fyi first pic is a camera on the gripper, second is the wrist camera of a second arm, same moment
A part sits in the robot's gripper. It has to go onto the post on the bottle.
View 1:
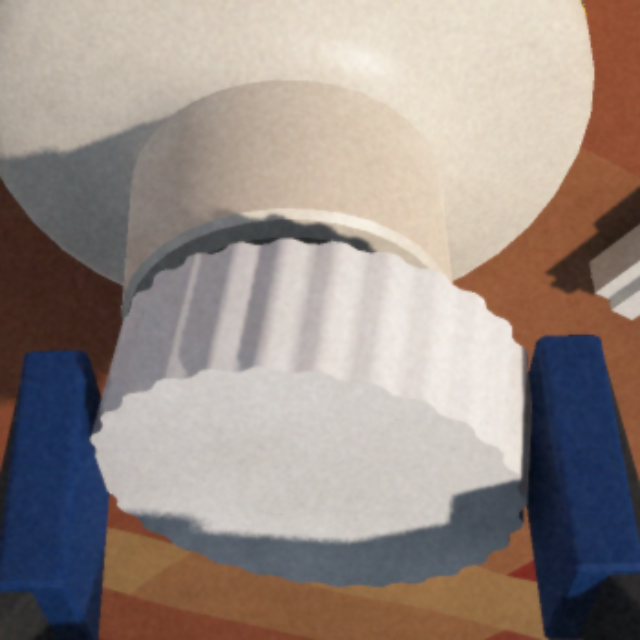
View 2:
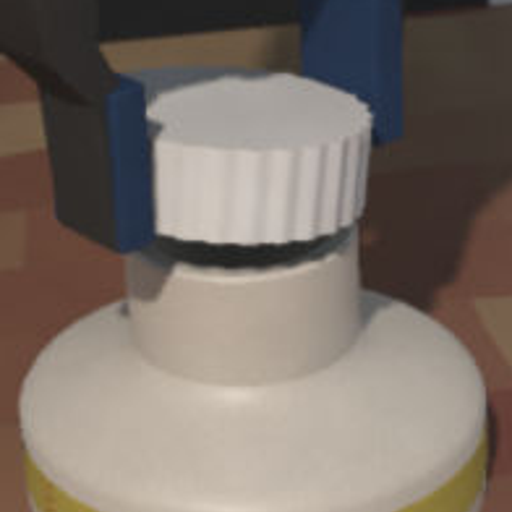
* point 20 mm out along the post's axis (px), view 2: x=232, y=113
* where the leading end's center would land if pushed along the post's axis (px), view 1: x=322, y=326
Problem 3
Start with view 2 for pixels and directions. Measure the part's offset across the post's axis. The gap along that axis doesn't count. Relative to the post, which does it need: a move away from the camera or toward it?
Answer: away
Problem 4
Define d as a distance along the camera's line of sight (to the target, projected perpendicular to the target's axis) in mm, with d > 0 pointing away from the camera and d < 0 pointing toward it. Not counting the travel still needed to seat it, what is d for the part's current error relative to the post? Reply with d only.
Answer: -3
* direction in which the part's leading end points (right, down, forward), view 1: [0.14, -0.85, 0.51]
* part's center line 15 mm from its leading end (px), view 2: x=226, y=105
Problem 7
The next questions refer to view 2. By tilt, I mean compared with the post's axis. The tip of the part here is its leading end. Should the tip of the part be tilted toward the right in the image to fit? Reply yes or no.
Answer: yes
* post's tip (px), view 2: x=238, y=224
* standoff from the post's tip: 7 mm
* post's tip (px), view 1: x=289, y=328
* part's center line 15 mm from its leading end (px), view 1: x=305, y=493
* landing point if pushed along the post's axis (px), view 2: x=221, y=232
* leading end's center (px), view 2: x=219, y=193
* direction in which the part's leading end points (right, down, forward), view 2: [-0.02, 0.95, 0.32]
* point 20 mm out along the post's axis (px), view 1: x=291, y=479
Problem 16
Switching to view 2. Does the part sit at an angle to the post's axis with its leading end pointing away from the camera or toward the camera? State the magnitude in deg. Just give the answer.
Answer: toward, 6.2 degrees
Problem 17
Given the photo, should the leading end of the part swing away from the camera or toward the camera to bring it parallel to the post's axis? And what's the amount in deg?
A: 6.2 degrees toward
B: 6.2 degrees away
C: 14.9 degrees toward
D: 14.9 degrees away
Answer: B
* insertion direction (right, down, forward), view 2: [0.12, 0.91, 0.41]
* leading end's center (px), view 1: x=324, y=376
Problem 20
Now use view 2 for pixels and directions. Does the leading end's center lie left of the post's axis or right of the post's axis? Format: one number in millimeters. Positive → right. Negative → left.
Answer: -3
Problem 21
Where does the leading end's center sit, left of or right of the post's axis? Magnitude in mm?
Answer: left, 3 mm
